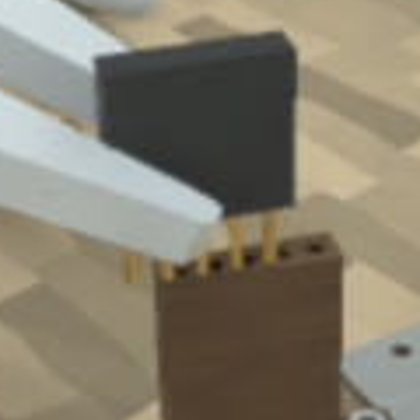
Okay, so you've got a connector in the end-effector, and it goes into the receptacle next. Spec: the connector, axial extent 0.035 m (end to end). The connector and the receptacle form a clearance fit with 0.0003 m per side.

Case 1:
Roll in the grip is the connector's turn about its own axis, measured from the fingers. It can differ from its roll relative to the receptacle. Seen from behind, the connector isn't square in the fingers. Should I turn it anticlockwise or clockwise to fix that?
clockwise
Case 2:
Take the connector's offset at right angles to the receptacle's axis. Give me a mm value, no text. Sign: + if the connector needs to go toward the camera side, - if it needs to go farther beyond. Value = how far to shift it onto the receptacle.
-3.9
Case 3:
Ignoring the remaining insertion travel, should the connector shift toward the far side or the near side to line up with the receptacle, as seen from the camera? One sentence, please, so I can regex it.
It should shift toward the far side.
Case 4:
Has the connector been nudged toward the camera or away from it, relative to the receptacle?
Toward it
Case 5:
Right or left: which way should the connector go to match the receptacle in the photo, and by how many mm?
Right, 6.8 mm
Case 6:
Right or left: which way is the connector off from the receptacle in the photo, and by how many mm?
Left, 6.8 mm
